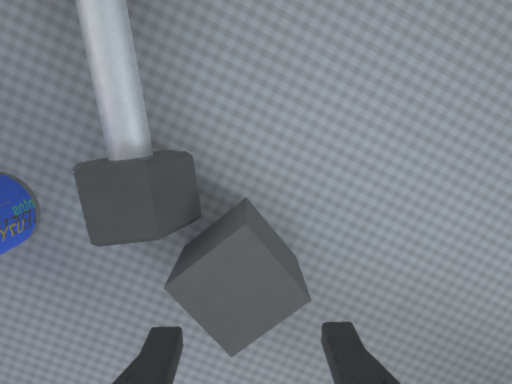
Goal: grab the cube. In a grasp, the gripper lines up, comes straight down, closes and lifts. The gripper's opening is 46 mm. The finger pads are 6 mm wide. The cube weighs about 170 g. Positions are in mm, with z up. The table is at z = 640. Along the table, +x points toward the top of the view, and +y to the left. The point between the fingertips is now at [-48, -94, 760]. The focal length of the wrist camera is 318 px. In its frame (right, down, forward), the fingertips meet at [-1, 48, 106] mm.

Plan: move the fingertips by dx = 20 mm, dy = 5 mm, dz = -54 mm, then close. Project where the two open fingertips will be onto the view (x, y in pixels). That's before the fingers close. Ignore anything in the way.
[193, 227] and [288, 225]

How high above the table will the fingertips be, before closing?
66 mm

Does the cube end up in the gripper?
No
